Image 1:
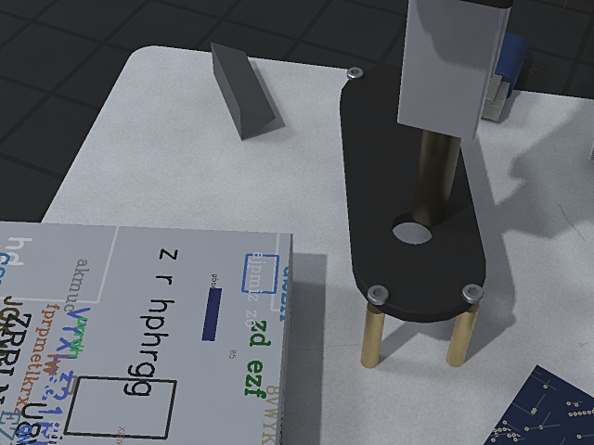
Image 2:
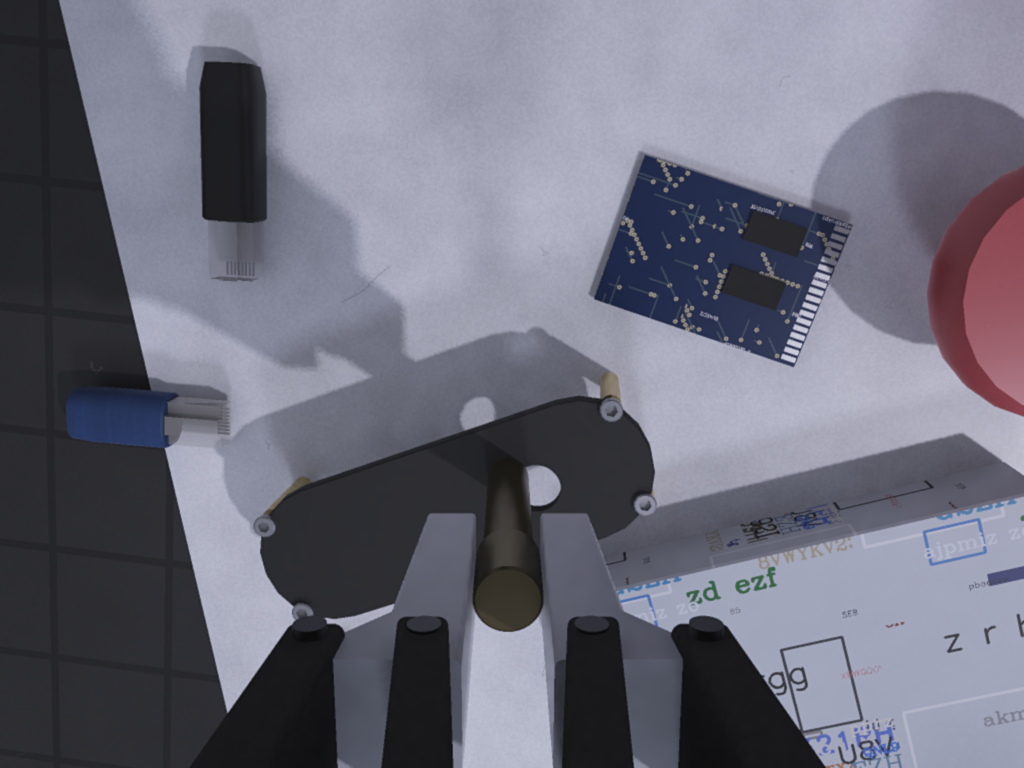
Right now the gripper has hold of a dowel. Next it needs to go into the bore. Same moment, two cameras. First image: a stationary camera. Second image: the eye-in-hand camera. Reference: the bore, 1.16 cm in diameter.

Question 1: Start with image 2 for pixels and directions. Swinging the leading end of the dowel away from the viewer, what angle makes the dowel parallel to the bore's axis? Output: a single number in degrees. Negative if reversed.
-1

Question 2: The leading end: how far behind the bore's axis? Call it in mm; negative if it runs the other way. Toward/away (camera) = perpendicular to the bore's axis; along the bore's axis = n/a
-1.2

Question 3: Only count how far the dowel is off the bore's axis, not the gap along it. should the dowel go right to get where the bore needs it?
yes
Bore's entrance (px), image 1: [413, 227]
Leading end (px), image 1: [428, 212]
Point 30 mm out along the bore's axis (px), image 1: [426, 146]
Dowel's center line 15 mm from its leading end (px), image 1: [434, 177]
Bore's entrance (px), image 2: [536, 488]
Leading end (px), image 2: [508, 478]
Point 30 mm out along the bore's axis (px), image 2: [527, 536]
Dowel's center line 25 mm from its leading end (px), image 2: [508, 515]
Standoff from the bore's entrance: 0.6 mm
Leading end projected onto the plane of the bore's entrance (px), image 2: [508, 477]
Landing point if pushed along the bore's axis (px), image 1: [428, 213]
